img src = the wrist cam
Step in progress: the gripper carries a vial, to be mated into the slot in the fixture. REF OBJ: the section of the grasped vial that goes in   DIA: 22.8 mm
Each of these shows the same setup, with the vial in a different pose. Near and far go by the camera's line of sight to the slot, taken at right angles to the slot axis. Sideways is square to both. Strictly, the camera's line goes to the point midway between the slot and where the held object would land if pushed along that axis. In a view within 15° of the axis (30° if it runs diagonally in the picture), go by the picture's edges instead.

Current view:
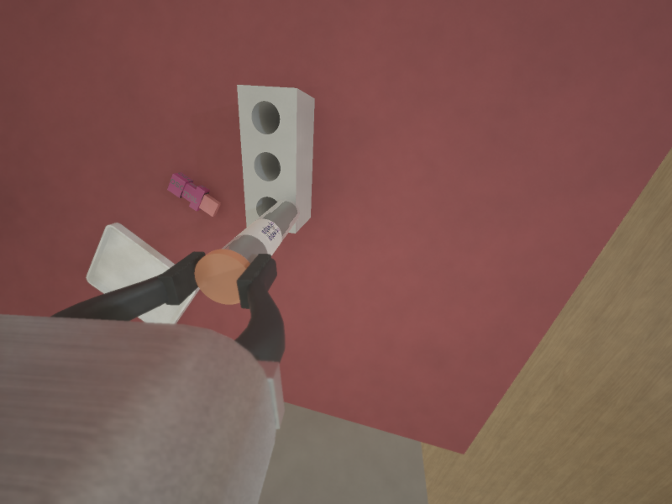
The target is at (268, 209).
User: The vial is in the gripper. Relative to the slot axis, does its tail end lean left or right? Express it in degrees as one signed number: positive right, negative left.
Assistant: 5

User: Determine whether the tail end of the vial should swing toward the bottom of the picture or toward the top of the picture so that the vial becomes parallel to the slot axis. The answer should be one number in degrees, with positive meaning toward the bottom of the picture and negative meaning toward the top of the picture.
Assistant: -1

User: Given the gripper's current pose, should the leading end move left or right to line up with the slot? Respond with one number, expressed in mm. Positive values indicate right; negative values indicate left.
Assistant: -19
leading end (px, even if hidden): (287, 211)
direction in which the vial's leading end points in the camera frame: [0.08, -0.42, 0.91]

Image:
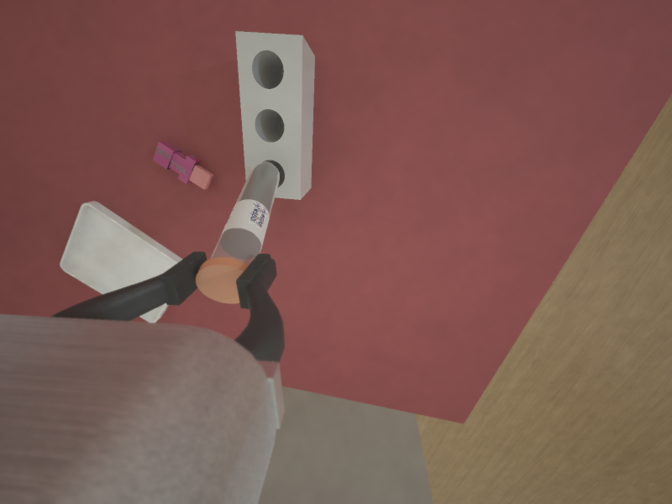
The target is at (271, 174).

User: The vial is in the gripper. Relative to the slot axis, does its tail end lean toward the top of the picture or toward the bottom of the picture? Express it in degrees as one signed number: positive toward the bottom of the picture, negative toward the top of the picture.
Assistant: 18

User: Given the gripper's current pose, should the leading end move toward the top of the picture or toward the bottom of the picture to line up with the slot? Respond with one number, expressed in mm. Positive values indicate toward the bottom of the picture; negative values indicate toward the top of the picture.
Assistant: 2
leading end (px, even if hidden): (265, 174)
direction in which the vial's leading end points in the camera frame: [-0.04, -0.67, 0.74]

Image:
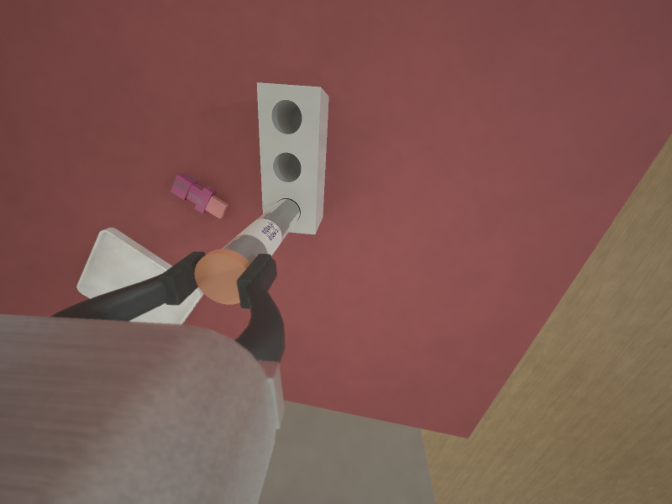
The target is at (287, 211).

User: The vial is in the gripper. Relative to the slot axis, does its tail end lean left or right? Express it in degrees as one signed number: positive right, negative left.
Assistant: 0

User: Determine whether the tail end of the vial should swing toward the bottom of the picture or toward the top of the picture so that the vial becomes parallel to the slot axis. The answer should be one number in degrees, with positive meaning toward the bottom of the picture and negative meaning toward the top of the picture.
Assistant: 0

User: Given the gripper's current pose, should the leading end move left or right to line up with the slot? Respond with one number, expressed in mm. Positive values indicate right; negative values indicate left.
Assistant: 0
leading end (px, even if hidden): (287, 211)
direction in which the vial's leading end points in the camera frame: [0.08, -0.42, 0.91]

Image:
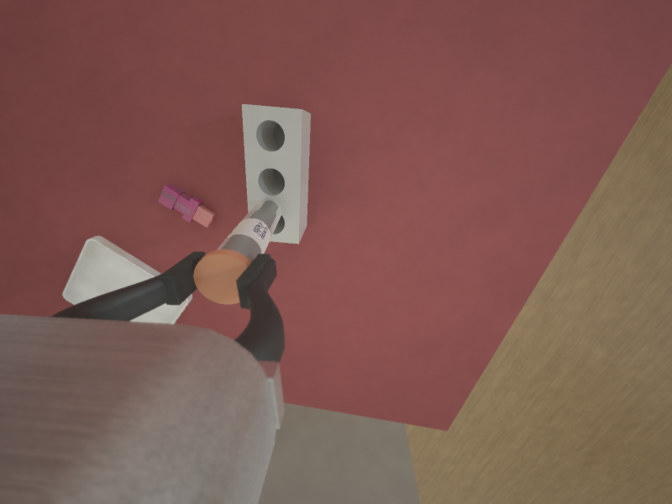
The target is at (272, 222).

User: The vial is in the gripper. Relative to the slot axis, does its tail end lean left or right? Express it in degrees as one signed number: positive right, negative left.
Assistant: 5

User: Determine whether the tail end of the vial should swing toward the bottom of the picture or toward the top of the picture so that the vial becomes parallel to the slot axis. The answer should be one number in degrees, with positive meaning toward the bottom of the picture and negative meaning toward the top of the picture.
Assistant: 0
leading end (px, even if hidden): (268, 210)
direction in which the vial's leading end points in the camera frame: [-0.05, -0.43, 0.90]

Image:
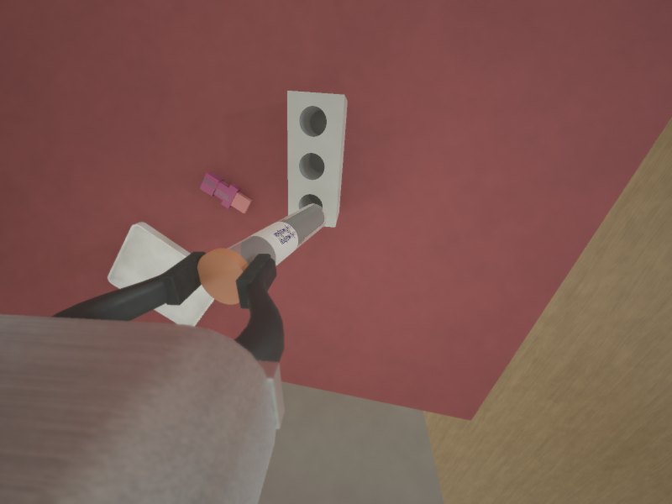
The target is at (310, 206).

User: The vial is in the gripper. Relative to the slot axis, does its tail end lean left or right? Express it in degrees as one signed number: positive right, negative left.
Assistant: -11

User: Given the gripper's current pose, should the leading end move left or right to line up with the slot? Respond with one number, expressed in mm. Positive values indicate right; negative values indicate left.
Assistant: -8
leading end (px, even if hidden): (314, 216)
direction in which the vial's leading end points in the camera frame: [0.29, -0.38, 0.88]

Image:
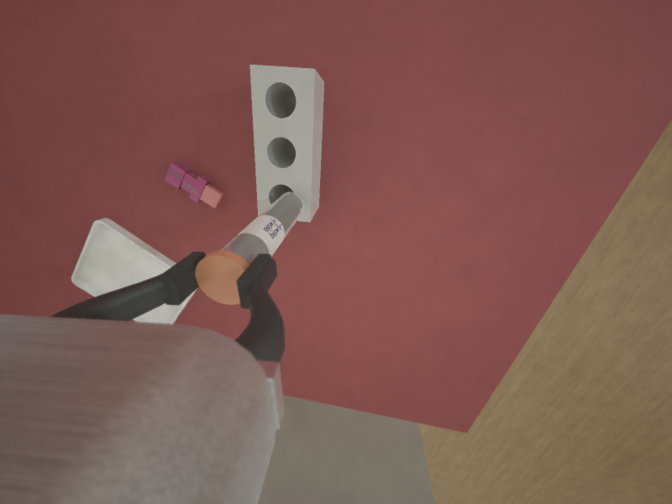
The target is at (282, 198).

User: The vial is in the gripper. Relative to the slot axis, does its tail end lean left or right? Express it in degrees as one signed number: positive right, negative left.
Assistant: -2

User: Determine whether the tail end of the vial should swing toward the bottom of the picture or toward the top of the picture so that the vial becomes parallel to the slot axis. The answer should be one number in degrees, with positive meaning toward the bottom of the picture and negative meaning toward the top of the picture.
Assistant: -3

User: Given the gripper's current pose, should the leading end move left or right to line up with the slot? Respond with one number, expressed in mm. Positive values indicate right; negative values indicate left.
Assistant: -9
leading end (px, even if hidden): (291, 204)
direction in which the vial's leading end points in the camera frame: [0.12, -0.47, 0.88]

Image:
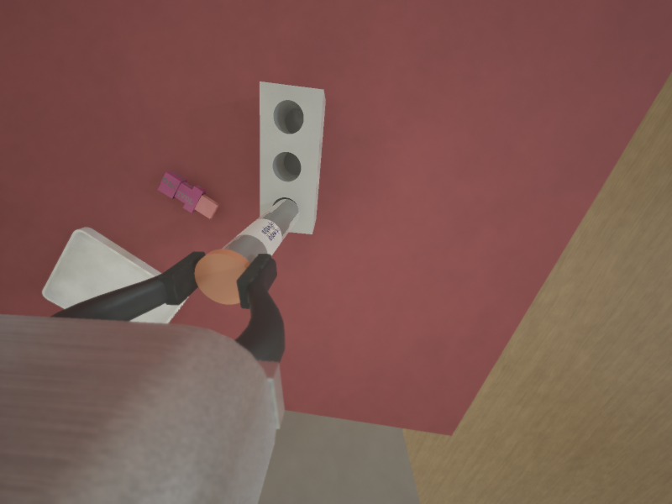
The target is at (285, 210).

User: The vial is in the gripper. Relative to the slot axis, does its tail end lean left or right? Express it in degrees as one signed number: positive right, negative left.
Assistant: -5

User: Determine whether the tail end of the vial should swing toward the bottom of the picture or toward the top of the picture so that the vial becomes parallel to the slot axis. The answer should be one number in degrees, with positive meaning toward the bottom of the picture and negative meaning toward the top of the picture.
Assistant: -2

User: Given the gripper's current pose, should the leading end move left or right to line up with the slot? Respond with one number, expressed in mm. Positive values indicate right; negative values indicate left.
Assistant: -2
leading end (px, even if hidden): (287, 211)
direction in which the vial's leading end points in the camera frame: [0.08, -0.42, 0.91]

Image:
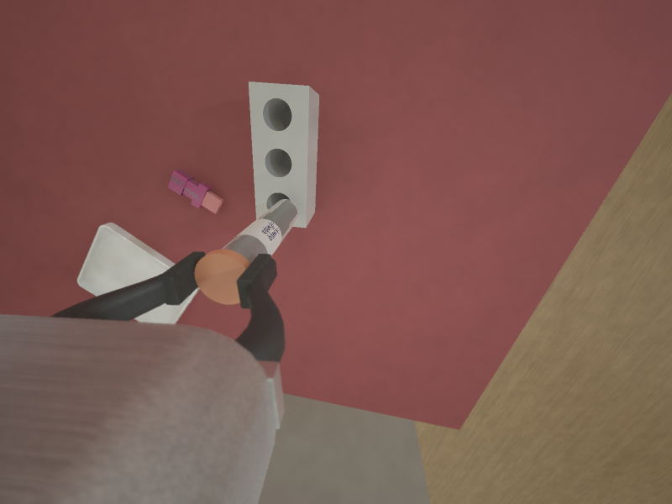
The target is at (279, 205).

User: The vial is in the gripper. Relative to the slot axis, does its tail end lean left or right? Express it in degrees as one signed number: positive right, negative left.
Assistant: 0

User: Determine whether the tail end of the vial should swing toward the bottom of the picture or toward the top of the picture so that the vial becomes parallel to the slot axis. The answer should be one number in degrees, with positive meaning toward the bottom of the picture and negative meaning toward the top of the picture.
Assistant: 0

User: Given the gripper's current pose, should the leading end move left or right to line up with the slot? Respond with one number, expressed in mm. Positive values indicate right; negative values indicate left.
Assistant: -10
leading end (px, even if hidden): (287, 211)
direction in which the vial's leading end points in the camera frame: [0.08, -0.42, 0.91]
